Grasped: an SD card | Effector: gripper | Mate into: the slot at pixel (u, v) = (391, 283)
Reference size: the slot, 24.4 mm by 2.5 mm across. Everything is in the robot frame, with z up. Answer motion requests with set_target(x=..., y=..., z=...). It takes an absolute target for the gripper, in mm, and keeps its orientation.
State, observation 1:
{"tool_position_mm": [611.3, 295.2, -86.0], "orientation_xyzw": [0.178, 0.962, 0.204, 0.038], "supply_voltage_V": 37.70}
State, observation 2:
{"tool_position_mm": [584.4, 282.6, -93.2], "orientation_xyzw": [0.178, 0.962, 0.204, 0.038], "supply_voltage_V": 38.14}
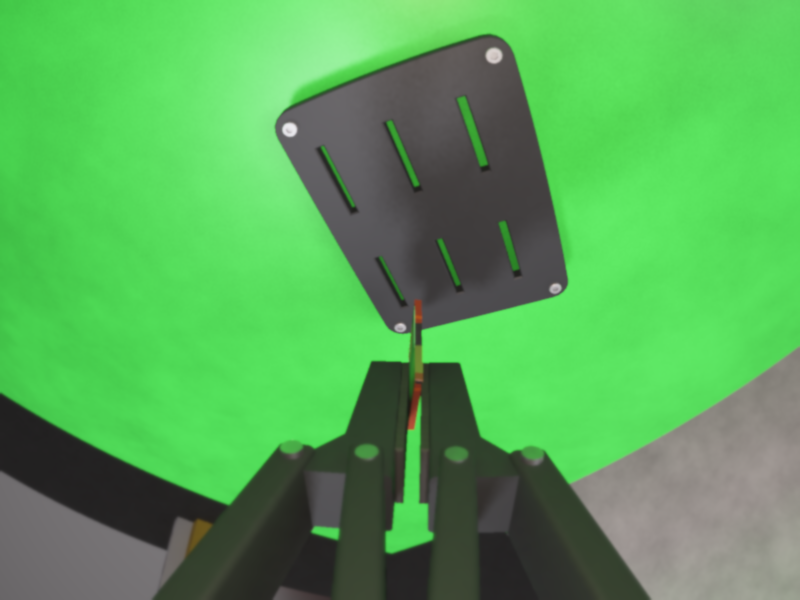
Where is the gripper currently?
[584.4, 282.6, -93.2]
